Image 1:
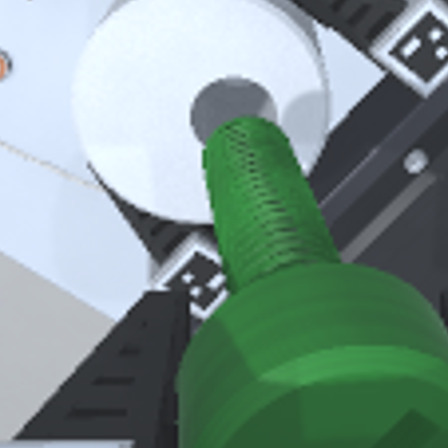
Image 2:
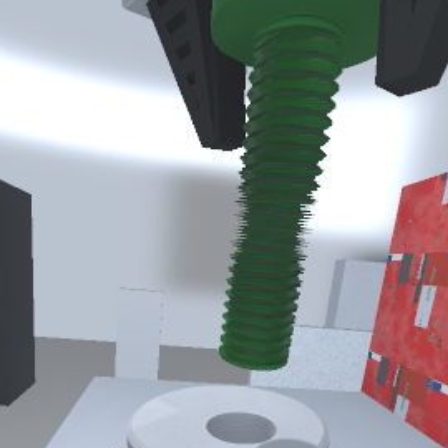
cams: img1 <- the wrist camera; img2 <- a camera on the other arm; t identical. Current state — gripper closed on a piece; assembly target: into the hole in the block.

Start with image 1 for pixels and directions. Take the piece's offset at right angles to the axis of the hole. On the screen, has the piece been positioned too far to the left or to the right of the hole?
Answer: It has been positioned too far to the right.

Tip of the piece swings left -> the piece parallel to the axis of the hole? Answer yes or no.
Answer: No

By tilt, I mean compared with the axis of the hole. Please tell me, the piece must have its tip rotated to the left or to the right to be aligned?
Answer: To the right.
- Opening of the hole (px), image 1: [234, 117]
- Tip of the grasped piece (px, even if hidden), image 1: [247, 155]
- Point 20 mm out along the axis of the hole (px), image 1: [231, 162]
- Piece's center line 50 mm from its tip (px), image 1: [301, 336]
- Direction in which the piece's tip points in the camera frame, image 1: [-0.14, -0.31, 0.94]
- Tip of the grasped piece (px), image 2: [252, 357]
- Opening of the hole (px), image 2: [240, 426]
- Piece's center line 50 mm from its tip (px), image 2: [291, 96]
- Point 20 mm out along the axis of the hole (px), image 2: [243, 346]
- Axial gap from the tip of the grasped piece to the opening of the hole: 17.8 mm
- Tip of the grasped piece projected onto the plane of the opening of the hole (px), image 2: [249, 430]
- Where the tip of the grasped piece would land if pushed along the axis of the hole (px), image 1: [247, 116]

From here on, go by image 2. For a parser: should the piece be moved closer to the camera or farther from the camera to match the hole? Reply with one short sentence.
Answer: It should be moved farther from the camera.

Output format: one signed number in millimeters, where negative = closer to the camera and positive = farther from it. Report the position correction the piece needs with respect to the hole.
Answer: 1.6

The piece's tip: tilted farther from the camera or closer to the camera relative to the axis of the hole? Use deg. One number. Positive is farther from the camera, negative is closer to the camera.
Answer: 5
